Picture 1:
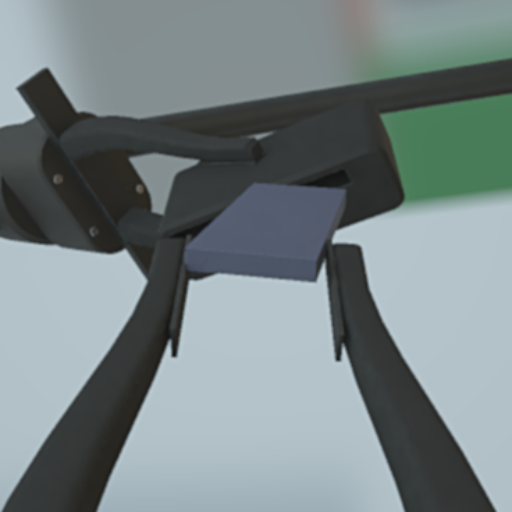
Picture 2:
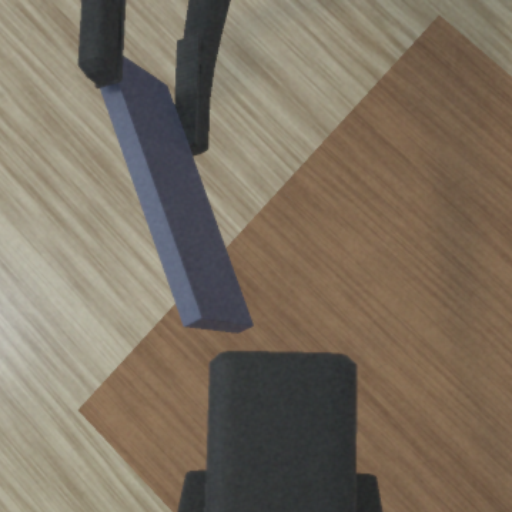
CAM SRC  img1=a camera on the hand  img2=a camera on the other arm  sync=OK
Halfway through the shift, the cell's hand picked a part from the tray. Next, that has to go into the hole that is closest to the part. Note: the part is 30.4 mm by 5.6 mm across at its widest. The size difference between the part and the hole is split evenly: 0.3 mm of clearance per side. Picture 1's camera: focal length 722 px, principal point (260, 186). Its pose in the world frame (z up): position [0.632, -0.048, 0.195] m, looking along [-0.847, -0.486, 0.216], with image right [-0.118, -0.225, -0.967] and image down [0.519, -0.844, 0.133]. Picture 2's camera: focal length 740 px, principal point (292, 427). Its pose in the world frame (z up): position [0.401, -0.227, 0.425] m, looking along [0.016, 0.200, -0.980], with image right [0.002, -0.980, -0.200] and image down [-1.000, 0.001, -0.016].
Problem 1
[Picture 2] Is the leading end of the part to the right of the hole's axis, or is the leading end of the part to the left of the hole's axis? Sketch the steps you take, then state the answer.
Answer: Tip at (221, 326), hole at (258, 394)
Gap along the axis ≈ 18.3 mm
Pushed straight in, it lands at (219, 394)
Its miss has a component of 38.7 px to the left
Scale that way ≈ 3.77 px/mm
Offset = 38.7 / 3.77 = 10.3 mm
Final answer: left

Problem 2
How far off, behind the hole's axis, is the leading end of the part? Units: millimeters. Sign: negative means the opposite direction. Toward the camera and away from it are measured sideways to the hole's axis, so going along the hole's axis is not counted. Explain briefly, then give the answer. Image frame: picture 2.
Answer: Picture 2: tip at (221, 326), hole at (258, 394)
Picture 1: tip at (299, 194), hole at (307, 191)
Let g be the gap along the axis, d the offset away from picture 2's camera, and s the offset to the right in picture 2
s ≈ -10.3 mm
In picture 2 it looks 17.9 mm out along the axis: 0.99 g - 0.14 d = 17.9
In picture 1 it looks -2.7 mm across the axis (right is positive): 0.9 d + 0.43 s = -2.7
Solving: g = 18.4 mm, d = 1.9 mm
Final answer: 1.9

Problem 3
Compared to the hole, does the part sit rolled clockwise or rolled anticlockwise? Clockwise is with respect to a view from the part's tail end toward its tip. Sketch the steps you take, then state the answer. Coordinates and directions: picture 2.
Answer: Across its tip, its midline runs from (212, 330) to (229, 322)
Matched to the hole, that would run from (211, 330) to (231, 323)
So it's rolled about 25° clockwise
Final answer: clockwise

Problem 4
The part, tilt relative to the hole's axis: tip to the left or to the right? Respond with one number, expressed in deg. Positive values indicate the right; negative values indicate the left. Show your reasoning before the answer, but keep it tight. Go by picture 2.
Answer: Tip at (221, 326)
50 mm back along its center line: (160, 157)
If it were straight, that would be at (226, 148)
The difference has a component of 65.1 px to the left
At about 3.67 px/mm, that's 65.1 / 3.67 = 17.7 mm
Its tail end leans asin(17.7 / 50) = 21° that way, so its tip points to the right
Final answer: 21
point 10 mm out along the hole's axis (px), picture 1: (307, 206)
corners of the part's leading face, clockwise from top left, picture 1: (254, 182), (346, 189), (345, 206), (253, 199)
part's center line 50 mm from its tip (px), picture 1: (271, 234)
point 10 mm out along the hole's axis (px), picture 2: (259, 357)
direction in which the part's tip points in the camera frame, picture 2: [0.34, 0.94, -0.07]
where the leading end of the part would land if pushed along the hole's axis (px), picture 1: (298, 167)

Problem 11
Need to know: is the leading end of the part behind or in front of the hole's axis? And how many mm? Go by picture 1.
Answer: in front, 10.1 mm

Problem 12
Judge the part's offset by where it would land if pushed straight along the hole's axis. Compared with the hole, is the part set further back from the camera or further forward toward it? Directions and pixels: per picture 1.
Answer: Further forward
